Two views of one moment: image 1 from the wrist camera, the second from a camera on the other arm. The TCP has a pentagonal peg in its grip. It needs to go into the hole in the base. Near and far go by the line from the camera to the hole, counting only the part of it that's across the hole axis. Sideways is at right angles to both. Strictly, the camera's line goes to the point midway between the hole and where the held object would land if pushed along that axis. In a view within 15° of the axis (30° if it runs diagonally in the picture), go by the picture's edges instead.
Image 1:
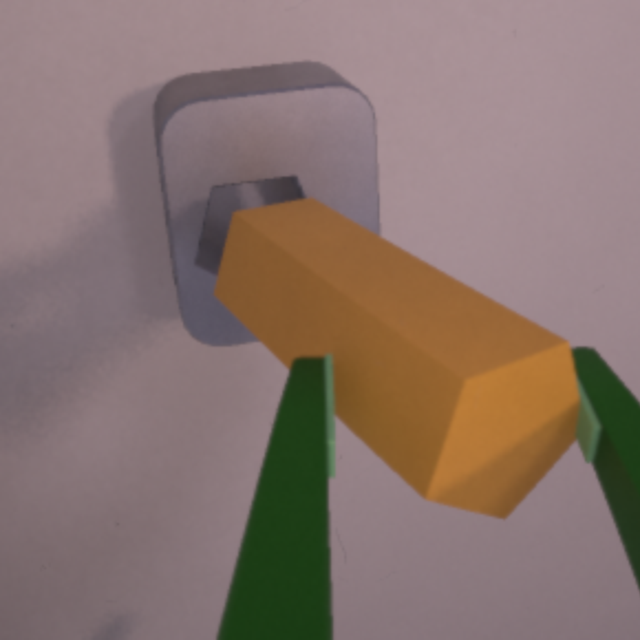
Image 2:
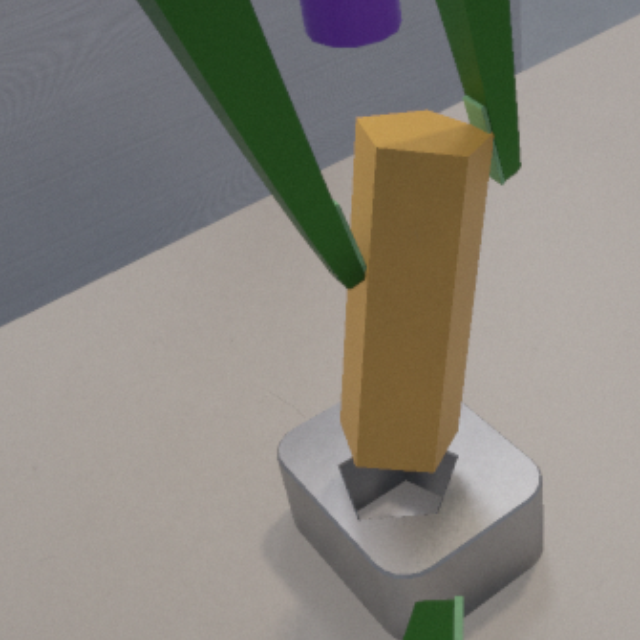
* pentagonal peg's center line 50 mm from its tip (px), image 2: [411, 283]
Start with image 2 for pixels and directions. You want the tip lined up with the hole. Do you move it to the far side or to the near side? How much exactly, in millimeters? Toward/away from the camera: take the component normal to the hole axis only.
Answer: 0 mm
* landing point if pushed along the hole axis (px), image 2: [403, 473]
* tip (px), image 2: [398, 437]
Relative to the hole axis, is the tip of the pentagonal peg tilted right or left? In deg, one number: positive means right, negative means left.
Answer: -11
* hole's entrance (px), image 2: [398, 475]
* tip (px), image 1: [276, 259]
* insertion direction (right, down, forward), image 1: [-0.26, -0.24, 0.93]
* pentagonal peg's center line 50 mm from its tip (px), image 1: [380, 339]
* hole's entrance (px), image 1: [259, 235]
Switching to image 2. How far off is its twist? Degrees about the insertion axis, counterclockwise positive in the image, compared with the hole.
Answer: -3
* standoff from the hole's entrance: 15 mm
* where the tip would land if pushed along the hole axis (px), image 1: [265, 236]
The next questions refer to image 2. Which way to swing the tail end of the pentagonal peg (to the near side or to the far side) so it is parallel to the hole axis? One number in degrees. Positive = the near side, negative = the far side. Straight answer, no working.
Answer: 9
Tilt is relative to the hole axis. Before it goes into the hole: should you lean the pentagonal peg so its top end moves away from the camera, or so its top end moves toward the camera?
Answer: toward
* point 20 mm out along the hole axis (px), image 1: [273, 266]
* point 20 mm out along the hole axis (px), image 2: [390, 427]
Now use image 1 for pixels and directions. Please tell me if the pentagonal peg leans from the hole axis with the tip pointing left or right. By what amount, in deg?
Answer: left, 14 degrees
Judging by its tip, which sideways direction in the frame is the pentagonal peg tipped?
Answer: Left
